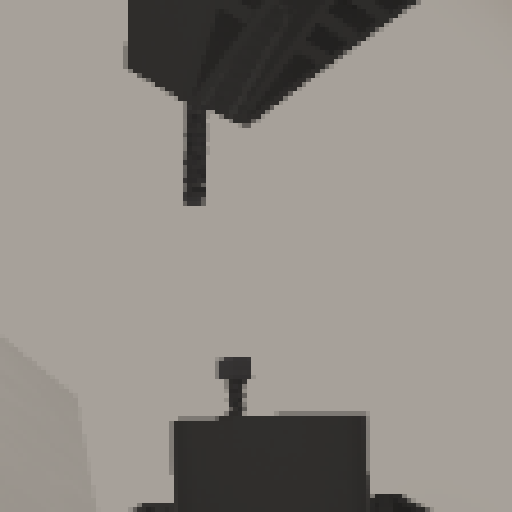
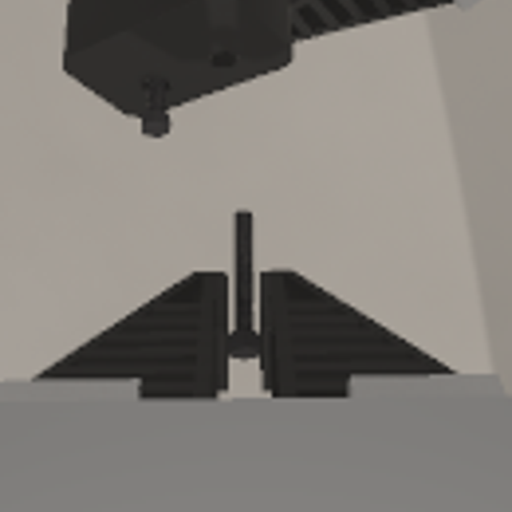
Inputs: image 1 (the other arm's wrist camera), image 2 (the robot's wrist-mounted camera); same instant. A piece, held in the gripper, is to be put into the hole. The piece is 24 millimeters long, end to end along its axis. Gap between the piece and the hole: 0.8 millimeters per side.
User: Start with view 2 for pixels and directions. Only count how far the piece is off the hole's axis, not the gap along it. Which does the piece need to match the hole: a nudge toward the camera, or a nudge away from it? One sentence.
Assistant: It needs a nudge toward the camera.

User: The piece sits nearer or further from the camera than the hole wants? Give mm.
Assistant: Further, 3 mm.

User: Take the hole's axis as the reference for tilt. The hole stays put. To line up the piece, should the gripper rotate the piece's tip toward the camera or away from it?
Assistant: Rotate the tip 3° toward the camera.

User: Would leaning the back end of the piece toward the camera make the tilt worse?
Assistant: Yes

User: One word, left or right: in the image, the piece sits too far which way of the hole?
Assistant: right

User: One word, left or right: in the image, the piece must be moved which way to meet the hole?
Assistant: left

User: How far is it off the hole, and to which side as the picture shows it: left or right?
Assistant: 3 mm to the right
